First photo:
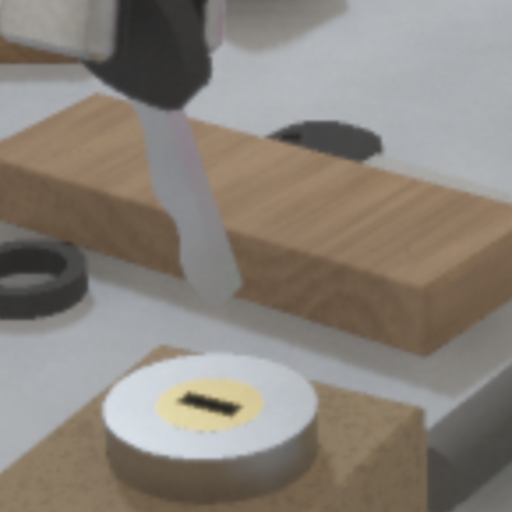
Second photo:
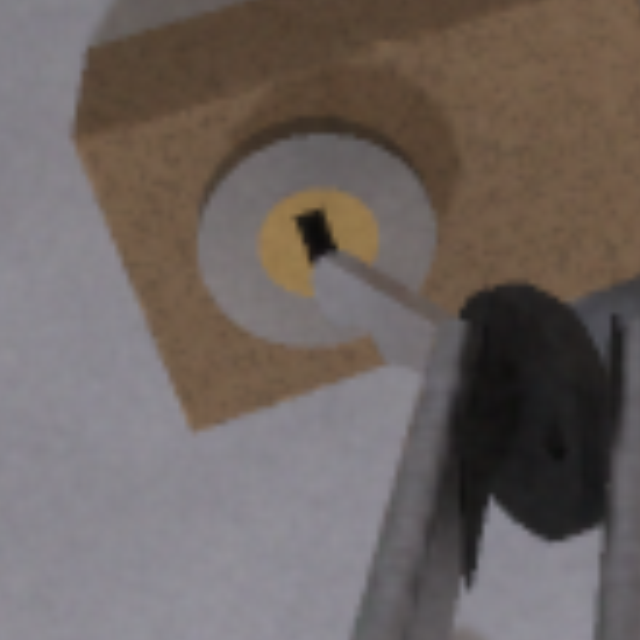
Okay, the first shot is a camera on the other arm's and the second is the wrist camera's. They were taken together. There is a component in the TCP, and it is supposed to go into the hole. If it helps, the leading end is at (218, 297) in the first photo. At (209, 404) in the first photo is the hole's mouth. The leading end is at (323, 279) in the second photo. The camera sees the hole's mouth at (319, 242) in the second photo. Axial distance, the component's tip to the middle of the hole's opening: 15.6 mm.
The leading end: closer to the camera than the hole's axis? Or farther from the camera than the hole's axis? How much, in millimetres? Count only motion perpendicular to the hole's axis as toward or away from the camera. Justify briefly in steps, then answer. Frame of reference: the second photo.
The second photo: leading end at (323, 279), hole at (319, 242)
The first photo: leading end at (218, 297), hole at (209, 404)
Let g be the gap along the axis, d the offset away from the second photo's camera, and s the offset to the right in the second photo
s ≈ -0.2 mm
In the second photo it looks 4.0 mm out along the axis: 0.39 g + 0.92 d = 4.0
In the first photo it looks 13.0 mm out along the axis: 0.87 g + 0.32 d - 0.37 s = 13.0
Solving: g = 15.7 mm, d = -2.3 mm
So: 2.3 mm closer

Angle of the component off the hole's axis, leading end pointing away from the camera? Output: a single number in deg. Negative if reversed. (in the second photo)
3

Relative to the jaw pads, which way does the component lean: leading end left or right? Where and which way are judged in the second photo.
left

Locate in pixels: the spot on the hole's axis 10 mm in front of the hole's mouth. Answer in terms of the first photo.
(206, 334)

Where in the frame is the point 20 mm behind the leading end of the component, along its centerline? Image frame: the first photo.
(178, 179)

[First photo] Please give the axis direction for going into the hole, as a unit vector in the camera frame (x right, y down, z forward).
[0.09, 0.89, 0.45]

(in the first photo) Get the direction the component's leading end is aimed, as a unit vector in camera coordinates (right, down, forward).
[0.30, 0.69, 0.66]

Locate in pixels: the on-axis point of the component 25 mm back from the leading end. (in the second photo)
(430, 345)

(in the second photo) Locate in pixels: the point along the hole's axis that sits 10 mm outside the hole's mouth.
(325, 276)

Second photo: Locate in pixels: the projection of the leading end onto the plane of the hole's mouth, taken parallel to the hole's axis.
(314, 226)

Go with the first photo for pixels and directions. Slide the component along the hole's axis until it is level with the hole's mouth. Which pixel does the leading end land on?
(224, 408)

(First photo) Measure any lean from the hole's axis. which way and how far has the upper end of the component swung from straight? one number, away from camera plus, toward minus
-18°
